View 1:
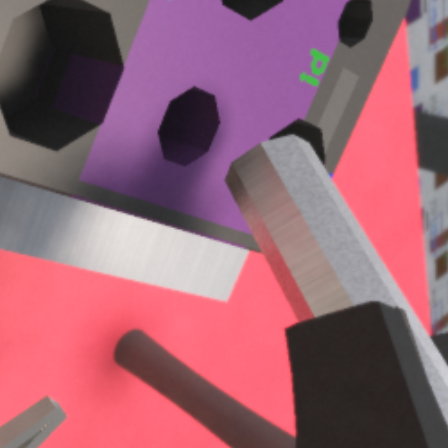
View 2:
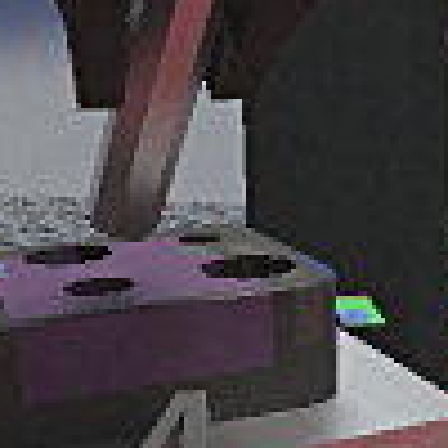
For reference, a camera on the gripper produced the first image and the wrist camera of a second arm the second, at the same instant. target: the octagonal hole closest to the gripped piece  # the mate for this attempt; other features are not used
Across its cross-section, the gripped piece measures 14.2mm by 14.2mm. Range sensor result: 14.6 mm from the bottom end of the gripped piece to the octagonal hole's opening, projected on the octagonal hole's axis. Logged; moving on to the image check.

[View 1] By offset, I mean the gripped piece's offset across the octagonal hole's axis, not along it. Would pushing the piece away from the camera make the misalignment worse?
Yes
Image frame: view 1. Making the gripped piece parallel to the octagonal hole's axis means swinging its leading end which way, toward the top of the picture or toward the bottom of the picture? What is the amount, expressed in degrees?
Down, 37°
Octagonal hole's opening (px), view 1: [189, 127]
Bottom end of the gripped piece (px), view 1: [265, 162]
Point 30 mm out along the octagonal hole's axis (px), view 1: [327, 169]
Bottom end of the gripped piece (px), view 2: [122, 215]
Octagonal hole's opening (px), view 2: [98, 286]
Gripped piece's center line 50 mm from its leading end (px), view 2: [176, 15]
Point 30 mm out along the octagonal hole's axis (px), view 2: [88, 141]
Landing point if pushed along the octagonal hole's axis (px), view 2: [127, 284]
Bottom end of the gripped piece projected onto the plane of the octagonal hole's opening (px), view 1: [205, 142]
